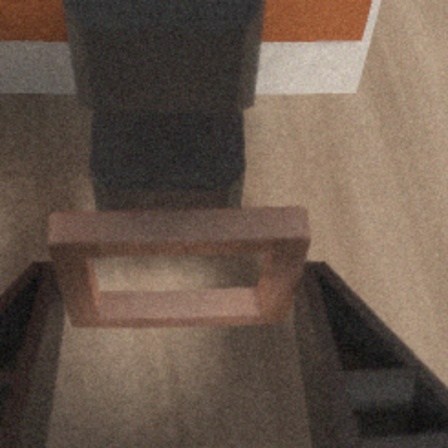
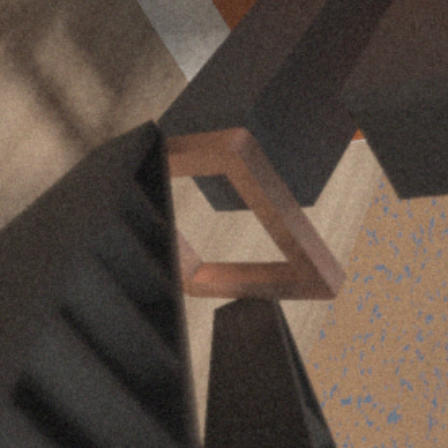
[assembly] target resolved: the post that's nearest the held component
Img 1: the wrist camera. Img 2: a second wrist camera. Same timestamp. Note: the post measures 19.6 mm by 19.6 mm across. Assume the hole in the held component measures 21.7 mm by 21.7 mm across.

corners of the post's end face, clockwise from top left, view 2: [164, 138], [240, 129], [291, 207], [214, 211]

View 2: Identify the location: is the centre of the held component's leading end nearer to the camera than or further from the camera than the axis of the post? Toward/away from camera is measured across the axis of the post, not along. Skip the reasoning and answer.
nearer

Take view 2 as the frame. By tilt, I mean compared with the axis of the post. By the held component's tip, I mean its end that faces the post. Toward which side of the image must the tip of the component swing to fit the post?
Right

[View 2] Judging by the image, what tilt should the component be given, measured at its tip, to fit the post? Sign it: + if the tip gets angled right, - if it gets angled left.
2°

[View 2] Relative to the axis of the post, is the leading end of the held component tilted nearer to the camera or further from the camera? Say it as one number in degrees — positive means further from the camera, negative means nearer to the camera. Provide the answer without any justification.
0
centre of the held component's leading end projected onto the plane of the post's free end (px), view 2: [243, 179]
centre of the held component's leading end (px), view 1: [178, 259]

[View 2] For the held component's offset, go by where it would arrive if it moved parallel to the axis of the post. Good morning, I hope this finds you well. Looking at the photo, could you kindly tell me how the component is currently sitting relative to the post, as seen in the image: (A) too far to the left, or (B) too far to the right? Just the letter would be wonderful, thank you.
B

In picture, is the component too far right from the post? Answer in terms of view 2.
Yes
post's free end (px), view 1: [168, 215]
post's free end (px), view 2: [226, 173]
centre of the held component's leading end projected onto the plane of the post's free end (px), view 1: [178, 208]
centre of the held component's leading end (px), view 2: [219, 212]
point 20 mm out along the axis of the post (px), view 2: [157, 268]
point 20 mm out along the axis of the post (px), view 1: [167, 359]

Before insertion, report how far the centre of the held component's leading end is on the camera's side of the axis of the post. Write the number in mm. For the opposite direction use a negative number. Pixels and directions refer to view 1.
+2
